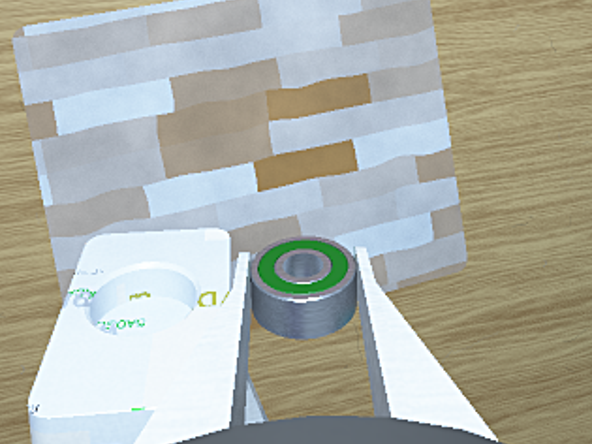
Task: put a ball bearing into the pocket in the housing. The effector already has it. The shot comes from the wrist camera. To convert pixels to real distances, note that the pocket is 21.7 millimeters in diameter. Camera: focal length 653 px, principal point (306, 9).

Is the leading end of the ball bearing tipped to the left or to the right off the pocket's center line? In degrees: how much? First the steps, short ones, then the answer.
Leading end at (304, 301)
10 mm back along its center line: (302, 256)
If it were straight, that would be at (305, 256)
The difference has a component of 2.3 px to the left
At about 5.08 px/mm, that's 2.3 / 5.08 = 0.5 mm
Its tail end leans asin(0.5 / 10) = 3° that way, so its leading end points to the right
Answer: right, 3°
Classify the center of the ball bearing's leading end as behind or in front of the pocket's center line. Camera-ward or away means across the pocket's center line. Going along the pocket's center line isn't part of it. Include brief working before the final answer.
Leading end at (304, 301), pocket at (143, 295)
Gap along the axis ≈ 2.8 mm
Pushed straight in, it lands at (304, 314)
Its miss has a component of 30.9 px toward the viewer
Scale that way ≈ 3.24 px/mm
Offset = 30.9 / 3.24 = 9.5 mm
Answer: in front
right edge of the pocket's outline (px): (196, 291)
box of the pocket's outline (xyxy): [88, 264, 196, 332]
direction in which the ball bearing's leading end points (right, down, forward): [0.03, 0.97, 0.22]
